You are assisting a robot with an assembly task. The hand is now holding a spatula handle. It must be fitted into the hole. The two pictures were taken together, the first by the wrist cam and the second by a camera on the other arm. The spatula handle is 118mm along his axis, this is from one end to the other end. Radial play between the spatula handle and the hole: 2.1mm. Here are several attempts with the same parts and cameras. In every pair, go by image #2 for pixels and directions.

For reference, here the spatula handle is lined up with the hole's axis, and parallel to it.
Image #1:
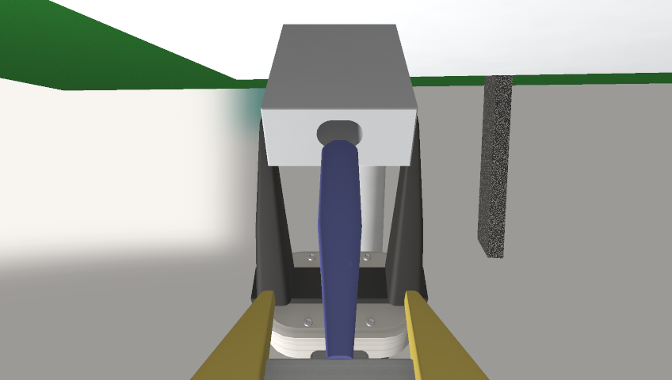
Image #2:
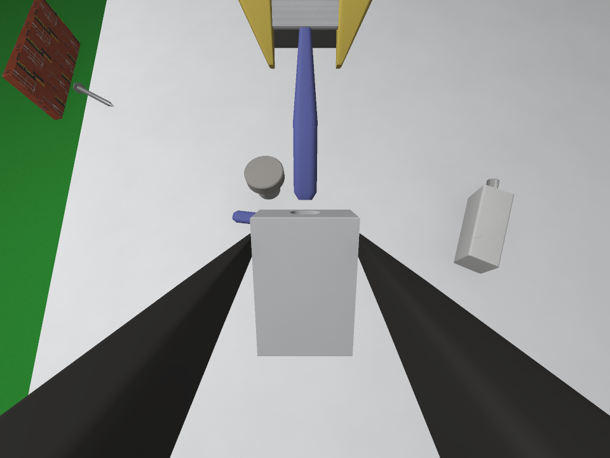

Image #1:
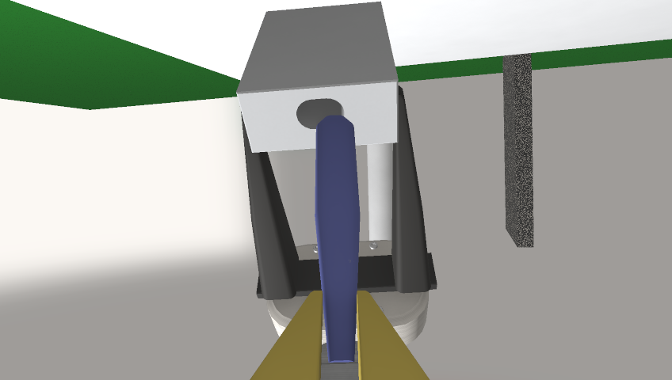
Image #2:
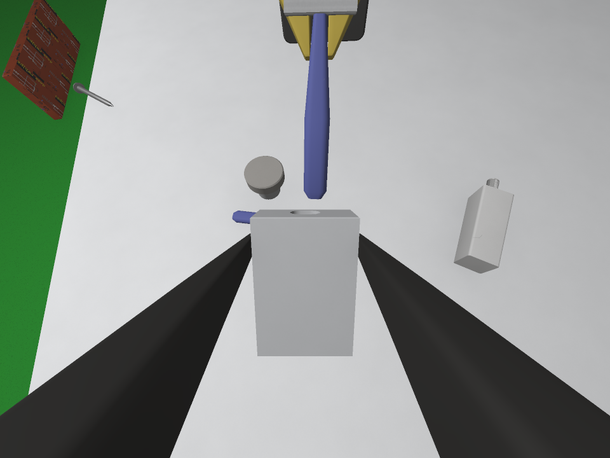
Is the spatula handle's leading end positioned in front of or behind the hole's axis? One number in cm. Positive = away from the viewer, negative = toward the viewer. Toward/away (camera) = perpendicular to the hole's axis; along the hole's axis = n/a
0.18

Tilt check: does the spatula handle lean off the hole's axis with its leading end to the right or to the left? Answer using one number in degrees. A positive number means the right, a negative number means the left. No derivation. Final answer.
-1

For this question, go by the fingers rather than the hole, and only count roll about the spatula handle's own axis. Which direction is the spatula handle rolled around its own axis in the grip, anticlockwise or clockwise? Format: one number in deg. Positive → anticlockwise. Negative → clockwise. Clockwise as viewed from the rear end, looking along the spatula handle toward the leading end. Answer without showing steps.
0

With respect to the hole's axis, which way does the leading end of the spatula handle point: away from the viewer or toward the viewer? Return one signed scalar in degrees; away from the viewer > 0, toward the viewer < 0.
9

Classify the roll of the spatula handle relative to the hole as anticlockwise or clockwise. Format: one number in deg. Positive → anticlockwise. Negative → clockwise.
-5

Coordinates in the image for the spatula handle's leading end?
[314, 198]

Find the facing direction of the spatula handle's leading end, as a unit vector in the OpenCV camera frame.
[-0.01, 0.92, 0.39]

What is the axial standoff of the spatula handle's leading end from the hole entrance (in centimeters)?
0.76

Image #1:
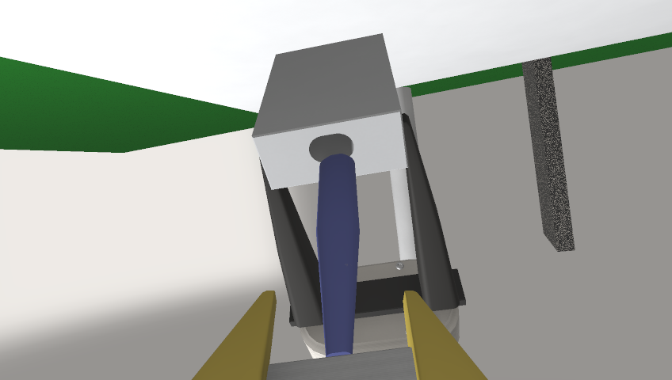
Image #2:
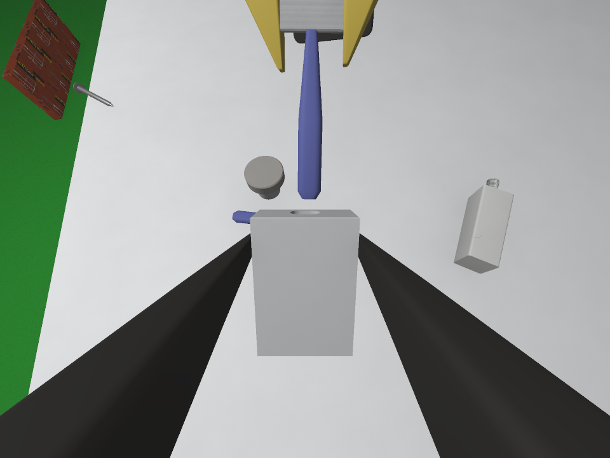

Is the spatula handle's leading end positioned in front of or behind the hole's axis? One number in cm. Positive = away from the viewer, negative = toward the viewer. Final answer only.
-0.04

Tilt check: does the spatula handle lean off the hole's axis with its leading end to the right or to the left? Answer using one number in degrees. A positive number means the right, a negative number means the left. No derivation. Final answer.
-1

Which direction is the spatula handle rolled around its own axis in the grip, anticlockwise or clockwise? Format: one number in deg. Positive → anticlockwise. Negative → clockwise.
11

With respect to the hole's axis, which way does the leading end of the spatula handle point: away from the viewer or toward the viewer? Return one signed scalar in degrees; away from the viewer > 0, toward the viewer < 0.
-3

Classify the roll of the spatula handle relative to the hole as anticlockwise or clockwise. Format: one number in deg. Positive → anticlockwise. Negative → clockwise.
0

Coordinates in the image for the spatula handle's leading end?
[309, 199]

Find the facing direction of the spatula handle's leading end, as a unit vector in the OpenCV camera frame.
[-0.01, 0.98, 0.19]

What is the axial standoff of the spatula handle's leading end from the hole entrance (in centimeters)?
0.72

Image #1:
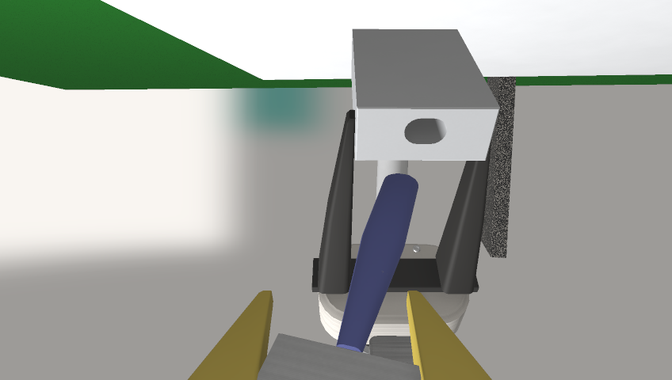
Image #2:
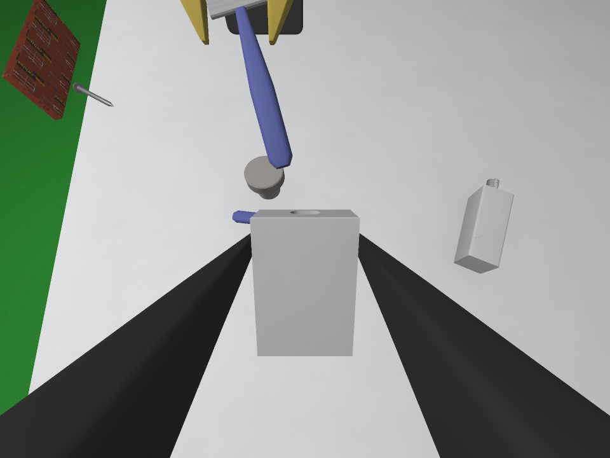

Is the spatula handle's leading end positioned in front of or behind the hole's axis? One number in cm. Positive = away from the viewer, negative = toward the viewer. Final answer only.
-0.42

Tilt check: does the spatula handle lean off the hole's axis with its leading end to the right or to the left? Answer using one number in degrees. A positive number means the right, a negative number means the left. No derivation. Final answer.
15

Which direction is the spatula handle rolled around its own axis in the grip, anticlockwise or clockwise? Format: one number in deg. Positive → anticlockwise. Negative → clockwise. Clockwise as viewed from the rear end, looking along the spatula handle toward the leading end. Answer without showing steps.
-1

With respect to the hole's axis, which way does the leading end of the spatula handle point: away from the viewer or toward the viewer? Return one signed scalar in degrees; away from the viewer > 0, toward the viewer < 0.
-12

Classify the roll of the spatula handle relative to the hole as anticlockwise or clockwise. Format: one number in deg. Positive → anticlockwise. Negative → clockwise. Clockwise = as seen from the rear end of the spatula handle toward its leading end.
0

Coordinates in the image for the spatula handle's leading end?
[283, 166]

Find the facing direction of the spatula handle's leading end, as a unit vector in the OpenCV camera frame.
[0.26, 0.96, 0.04]

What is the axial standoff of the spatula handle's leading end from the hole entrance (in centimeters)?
2.39

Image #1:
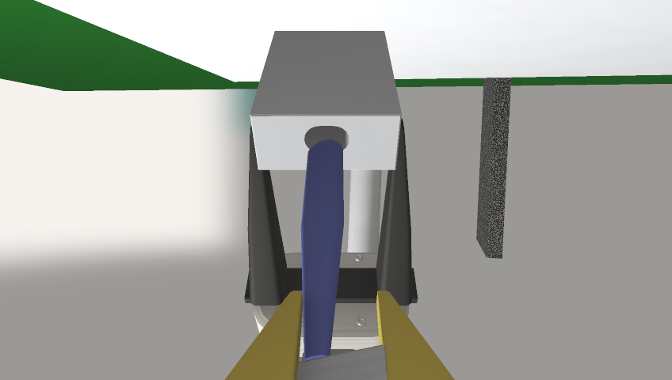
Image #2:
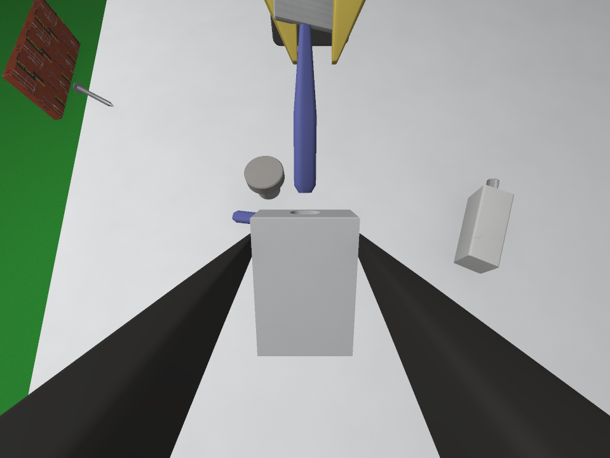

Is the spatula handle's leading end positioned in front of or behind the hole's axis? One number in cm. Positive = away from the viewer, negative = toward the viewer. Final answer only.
0.43

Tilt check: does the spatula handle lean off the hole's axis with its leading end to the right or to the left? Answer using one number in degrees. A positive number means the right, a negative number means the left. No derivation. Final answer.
0

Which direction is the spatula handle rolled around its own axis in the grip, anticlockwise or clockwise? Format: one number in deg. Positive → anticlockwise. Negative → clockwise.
22

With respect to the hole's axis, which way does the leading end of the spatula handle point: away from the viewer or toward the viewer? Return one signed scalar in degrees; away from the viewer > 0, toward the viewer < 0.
0

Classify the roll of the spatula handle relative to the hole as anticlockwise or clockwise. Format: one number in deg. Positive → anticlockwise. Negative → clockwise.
22

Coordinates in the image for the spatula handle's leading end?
[305, 192]

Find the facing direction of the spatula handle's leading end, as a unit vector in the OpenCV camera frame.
[0.00, 0.97, 0.23]

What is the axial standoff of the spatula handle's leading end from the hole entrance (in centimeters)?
1.02

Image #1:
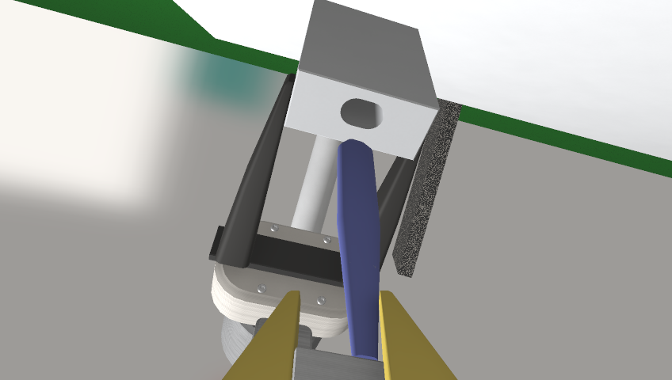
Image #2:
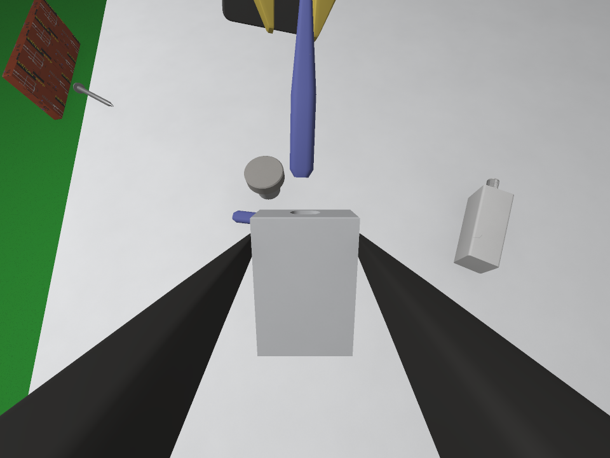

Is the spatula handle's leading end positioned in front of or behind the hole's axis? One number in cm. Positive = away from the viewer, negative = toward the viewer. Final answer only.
-0.19

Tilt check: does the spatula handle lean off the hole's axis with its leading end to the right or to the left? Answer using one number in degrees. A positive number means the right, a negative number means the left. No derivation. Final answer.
-2

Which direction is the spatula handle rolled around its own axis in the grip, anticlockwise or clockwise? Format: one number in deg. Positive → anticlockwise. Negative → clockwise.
-19

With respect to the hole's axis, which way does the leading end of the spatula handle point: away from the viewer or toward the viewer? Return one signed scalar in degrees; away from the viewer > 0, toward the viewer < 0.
-1

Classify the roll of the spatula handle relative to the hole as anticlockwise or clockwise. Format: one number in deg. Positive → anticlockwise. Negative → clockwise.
-3

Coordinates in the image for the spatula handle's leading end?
[301, 177]

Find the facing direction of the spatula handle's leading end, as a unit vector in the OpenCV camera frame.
[-0.03, 0.97, 0.22]

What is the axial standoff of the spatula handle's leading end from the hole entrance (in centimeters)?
1.86
